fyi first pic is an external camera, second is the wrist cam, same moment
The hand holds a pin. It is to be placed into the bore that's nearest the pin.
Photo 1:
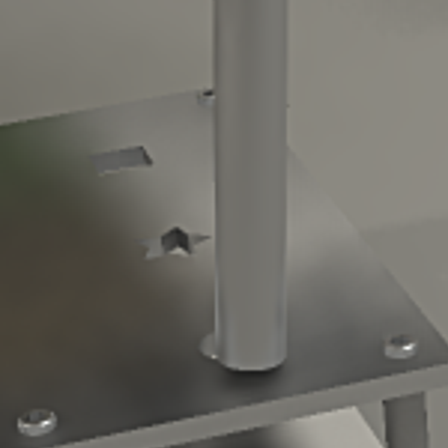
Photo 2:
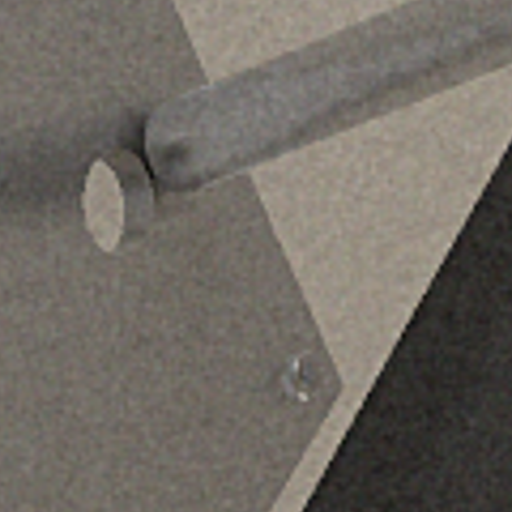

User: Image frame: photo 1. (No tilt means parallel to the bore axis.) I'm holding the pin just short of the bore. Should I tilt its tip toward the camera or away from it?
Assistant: Away from the camera.

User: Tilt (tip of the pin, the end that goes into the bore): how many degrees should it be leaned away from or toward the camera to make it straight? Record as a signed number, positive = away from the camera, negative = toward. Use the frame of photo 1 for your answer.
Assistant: 1.9°

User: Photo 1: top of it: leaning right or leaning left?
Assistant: right

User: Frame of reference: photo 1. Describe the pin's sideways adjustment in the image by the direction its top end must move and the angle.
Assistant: Left, 6.2°

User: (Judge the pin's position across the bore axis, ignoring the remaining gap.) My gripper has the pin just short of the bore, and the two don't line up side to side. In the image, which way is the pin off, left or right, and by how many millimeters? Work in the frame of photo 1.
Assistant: Right, 1.6 mm

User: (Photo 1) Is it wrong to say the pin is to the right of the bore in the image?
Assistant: No

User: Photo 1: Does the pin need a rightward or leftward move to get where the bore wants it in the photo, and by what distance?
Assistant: Leftward, 1.6 mm

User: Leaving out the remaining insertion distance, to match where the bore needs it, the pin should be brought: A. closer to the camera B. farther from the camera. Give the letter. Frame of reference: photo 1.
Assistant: B

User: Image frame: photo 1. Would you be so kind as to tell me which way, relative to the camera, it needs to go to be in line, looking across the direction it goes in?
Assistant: Away from the camera
